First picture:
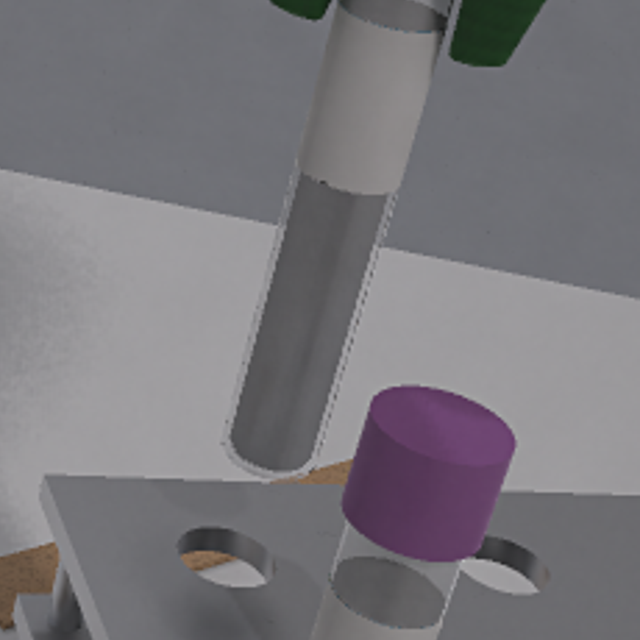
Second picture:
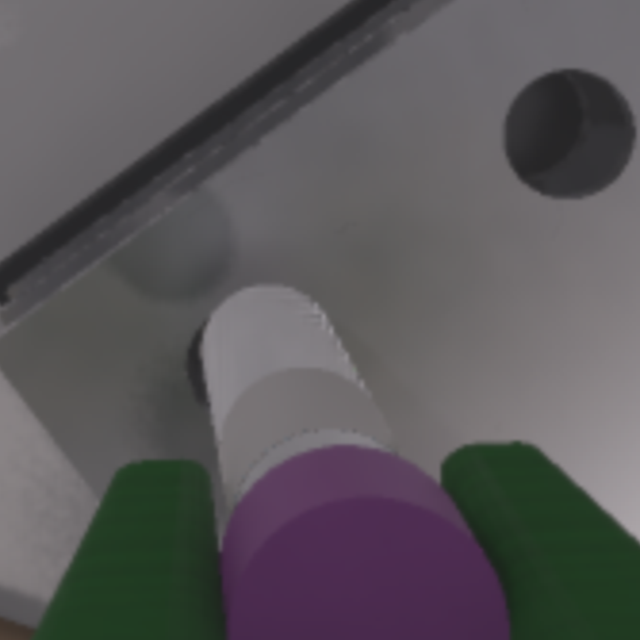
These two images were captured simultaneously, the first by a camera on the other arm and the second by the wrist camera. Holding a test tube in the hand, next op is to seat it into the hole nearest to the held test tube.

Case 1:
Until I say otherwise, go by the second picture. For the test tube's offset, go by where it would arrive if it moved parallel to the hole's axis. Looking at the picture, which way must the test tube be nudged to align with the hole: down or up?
Down
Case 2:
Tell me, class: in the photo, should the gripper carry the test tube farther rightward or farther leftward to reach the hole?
It should carry it farther leftward.
